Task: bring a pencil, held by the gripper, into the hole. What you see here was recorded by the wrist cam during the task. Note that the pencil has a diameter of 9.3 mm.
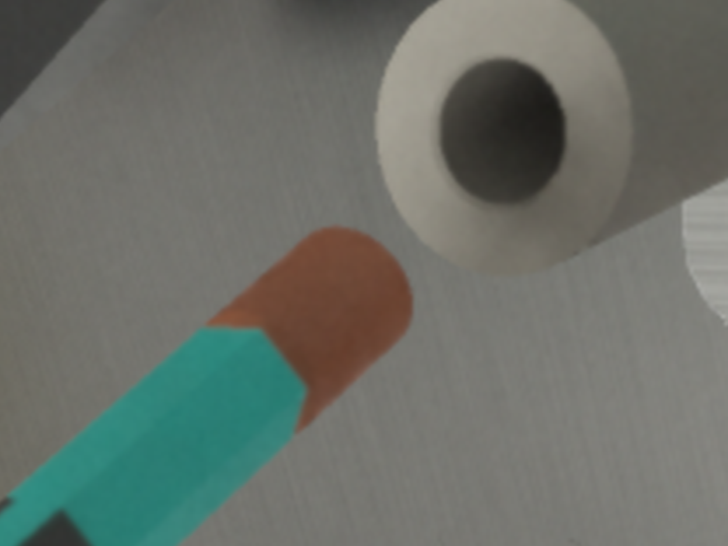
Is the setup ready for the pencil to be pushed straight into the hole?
Not yet. Swing the pencil's back end 13° toward the top of the picture and 3° nearer to the camera, pivoting on its leading end. Shift the pencil 5.4 mm toward the top of the picture and 0.7 mm further from the camera. Then push it straight in.
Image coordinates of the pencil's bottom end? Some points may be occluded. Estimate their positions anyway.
[359, 282]
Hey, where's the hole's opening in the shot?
[496, 134]
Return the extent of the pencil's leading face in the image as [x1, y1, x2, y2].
[313, 232, 408, 329]
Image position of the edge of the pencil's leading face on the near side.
[400, 265]
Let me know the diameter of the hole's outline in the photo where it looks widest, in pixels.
147
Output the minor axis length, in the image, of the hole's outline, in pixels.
126
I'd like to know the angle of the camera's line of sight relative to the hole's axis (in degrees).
36
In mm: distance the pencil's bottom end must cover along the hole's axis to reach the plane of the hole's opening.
19.2 mm
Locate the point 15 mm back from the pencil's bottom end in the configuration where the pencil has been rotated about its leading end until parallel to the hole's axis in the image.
[207, 353]
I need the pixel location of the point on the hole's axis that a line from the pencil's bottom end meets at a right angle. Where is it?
[322, 209]
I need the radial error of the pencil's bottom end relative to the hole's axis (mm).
5.4
